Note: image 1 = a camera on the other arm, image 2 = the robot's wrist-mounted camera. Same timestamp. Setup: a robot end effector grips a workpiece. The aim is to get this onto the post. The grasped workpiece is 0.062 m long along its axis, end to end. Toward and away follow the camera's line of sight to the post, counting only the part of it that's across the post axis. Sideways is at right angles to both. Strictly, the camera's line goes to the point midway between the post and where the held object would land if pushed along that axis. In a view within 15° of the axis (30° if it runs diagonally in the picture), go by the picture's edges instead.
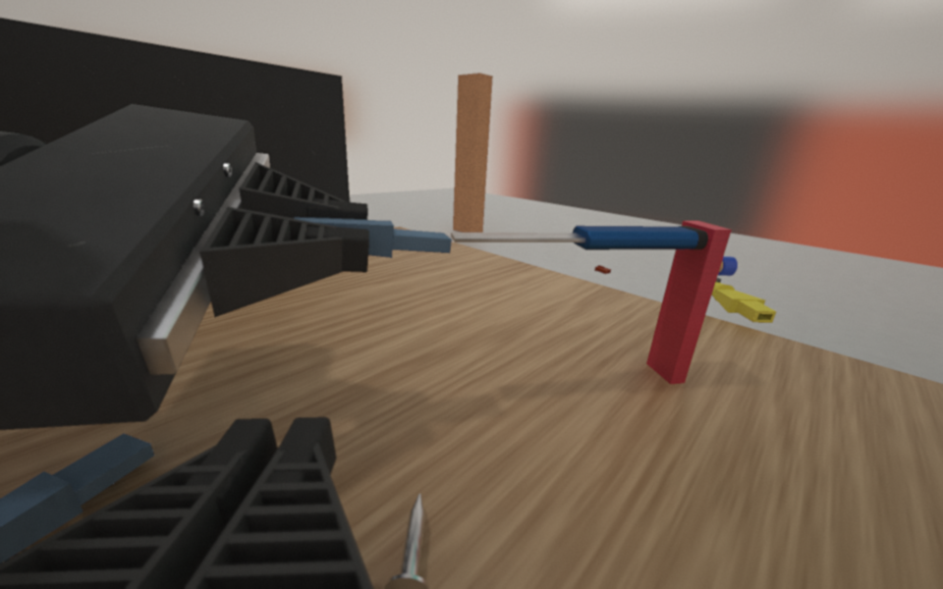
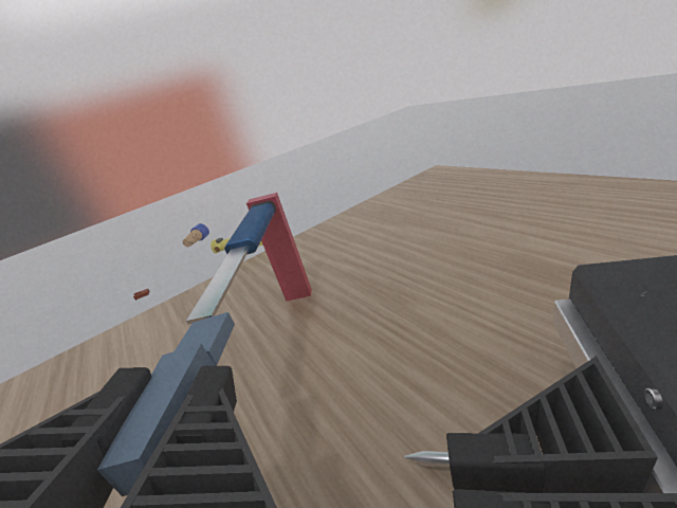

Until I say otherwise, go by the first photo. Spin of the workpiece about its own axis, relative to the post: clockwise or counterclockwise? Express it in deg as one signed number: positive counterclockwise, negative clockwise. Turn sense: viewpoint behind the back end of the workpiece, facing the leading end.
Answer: 3.3
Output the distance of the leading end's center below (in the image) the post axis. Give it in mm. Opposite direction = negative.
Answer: 2.4
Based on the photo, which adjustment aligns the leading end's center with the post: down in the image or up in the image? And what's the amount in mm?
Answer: Up, 2.4 mm
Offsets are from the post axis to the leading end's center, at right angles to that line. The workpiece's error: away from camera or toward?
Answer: Toward the camera.
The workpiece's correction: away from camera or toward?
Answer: Away from the camera.
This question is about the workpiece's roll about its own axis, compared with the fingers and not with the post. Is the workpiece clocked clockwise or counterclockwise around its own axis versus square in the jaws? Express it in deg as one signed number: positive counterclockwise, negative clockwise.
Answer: 18.2
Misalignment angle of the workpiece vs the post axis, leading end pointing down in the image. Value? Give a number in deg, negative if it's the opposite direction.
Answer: 4.0
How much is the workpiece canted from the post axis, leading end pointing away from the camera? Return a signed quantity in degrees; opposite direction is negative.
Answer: 4.8
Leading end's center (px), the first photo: (447,242)
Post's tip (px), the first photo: (452,237)
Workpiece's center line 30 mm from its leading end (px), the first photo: (377,237)
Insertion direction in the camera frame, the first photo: [0.98, -0.03, 0.21]
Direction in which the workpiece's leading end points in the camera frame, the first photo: [0.95, 0.03, 0.30]
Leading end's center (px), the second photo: (213,323)
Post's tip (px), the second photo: (199,319)
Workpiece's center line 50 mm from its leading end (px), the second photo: (155,432)
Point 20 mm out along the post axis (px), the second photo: (179,355)
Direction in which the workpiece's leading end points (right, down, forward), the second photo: [-0.04, -0.39, 0.92]
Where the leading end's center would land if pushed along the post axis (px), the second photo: (216,317)
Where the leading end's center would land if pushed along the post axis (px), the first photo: (455,242)
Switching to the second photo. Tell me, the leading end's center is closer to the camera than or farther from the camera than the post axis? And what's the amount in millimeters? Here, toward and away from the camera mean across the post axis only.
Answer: Closer, 4.8 mm
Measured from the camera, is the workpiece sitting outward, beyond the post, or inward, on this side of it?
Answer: Inward
